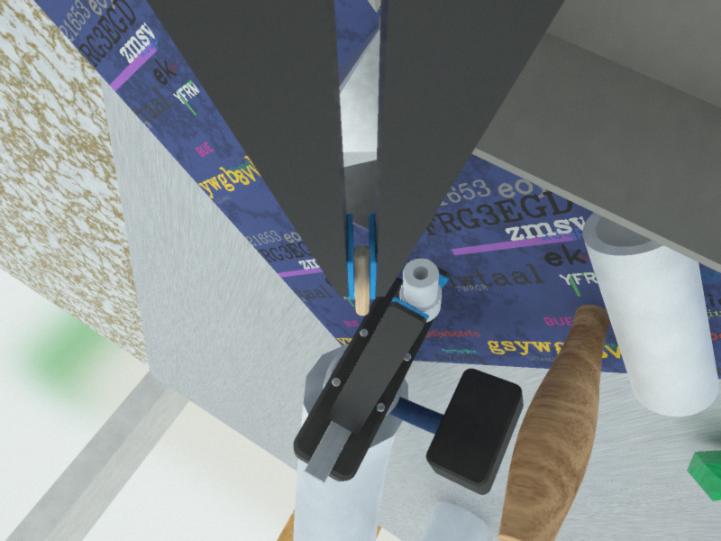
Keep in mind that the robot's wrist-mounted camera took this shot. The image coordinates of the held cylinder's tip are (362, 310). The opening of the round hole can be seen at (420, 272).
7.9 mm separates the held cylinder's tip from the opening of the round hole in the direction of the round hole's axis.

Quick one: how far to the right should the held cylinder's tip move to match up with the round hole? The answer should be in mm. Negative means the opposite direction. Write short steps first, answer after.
Tip at (362, 310), round hole at (420, 272)
Gap along the axis ≈ 7.9 mm
Pushed straight in, it lands at (364, 320)
Its miss has a component of 60.1 px to the left
Scale that way ≈ 3.08 px/mm
Offset = 60.1 / 3.08 = 19.5 mm
=> 19.5
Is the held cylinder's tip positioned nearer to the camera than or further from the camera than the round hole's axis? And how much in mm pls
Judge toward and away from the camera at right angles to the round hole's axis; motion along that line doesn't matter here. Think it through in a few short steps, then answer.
Tip at (362, 310), round hole at (420, 272)
Gap along the axis ≈ 7.9 mm
Pushed straight in, it lands at (364, 320)
Its miss has a component of 42.5 px nearer to the camera
Scale that way ≈ 2.74 px/mm
Offset = 42.5 / 2.74 = 15.5 mm
=> 15.5 mm nearer
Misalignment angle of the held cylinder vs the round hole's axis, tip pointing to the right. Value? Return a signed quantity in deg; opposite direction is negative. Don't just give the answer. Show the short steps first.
Tip at (362, 310)
30 mm back along its center line: (361, 261)
If it were straight, that would be at (351, 259)
The difference has a component of 10.5 px to the right
At about 3.95 px/mm, that's 10.5 / 3.95 = 2.7 mm
Its rear end leans asin(2.7 / 30) = 5° that way, so its tip points to the left
=> -5
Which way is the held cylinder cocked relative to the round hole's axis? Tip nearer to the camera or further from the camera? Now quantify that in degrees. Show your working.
If it were straight, the held cylinder would be seen about 26° from end-on
It's seen about 24° from end-on
Its rear end leans 26 - 24 = 2° nearer to the camera, so its tip points further from the camera
=> 2° further
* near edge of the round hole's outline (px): (421, 279)
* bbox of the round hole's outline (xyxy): [413, 266, 428, 279]
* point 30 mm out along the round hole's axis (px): (421, 219)
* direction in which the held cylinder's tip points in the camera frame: [0.01, 0.45, 0.89]
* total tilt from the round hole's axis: 5°
